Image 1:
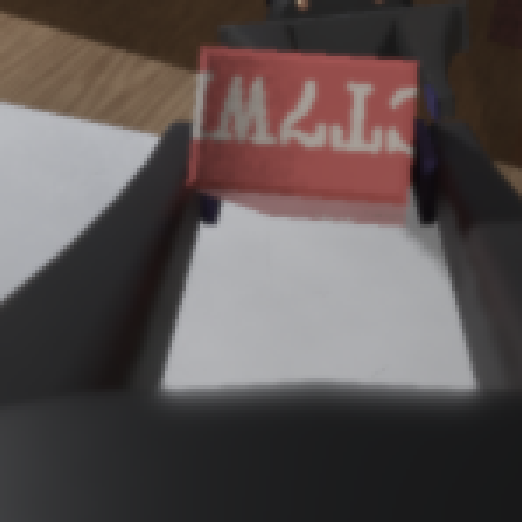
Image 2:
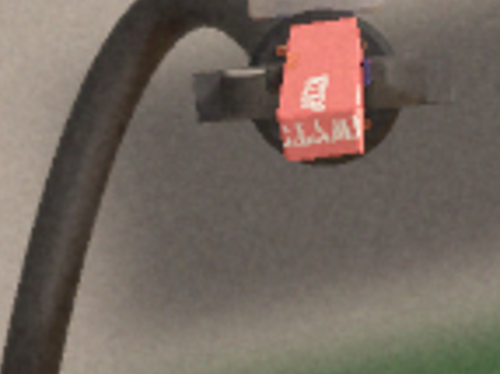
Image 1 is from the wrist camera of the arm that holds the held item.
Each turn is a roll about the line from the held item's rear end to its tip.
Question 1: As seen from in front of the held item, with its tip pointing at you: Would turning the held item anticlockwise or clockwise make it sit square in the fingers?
clockwise

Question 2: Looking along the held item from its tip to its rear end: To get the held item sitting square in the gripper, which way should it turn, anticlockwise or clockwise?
clockwise

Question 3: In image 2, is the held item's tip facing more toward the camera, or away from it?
toward
